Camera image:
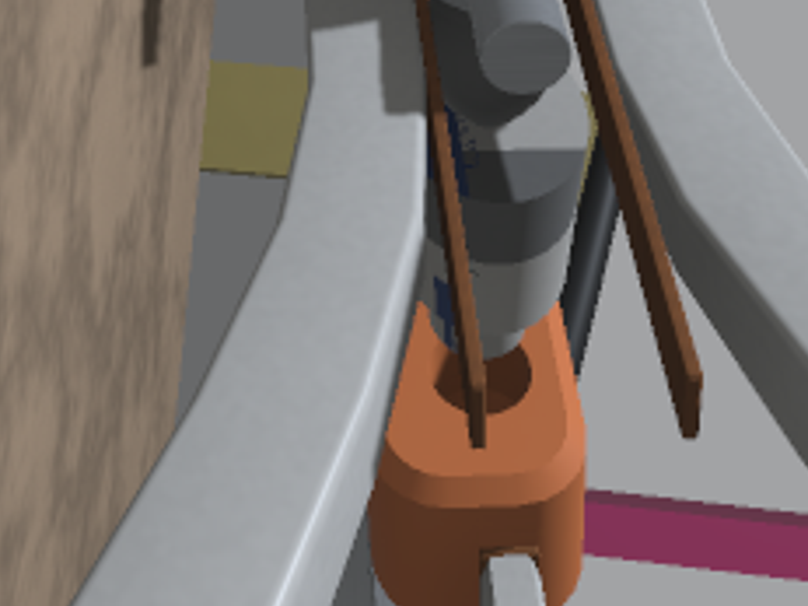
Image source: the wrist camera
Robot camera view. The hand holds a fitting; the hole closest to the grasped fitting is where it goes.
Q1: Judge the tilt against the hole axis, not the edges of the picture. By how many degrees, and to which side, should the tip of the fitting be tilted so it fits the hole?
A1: 2° to the right

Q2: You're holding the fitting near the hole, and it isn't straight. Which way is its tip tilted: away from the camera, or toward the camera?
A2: toward

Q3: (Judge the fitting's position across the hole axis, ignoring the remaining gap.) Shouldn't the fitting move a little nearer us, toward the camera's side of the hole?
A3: No

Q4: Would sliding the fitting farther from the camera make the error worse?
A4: No

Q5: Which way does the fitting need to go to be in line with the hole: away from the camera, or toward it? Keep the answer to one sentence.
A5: It needs to go away from the camera.
